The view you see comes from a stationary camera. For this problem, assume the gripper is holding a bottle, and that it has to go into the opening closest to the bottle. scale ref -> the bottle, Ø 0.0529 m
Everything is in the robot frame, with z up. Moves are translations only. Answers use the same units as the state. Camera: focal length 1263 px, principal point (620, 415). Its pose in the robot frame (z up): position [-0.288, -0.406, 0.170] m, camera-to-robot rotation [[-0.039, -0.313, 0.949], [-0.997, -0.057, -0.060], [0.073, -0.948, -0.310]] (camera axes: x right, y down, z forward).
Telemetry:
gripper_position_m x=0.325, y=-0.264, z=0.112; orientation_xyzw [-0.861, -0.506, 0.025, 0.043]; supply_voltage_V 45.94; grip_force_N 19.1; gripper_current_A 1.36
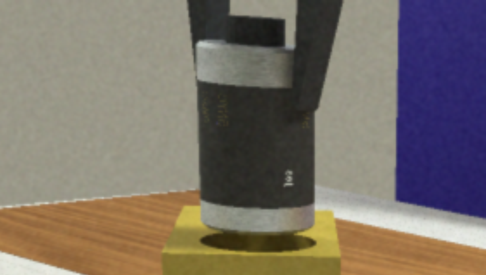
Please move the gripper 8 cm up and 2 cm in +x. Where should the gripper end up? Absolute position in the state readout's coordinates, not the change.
x=0.345, y=-0.264, z=0.192
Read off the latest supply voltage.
45.94 V
